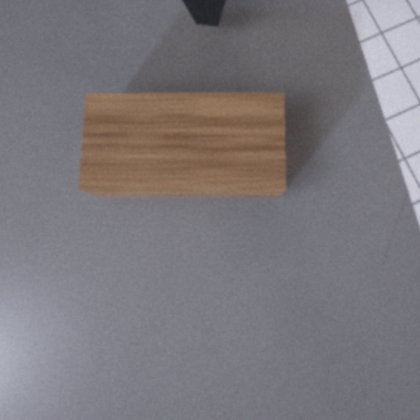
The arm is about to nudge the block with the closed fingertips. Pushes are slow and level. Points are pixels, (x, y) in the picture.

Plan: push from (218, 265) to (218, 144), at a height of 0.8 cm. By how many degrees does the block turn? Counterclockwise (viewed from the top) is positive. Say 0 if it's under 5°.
26
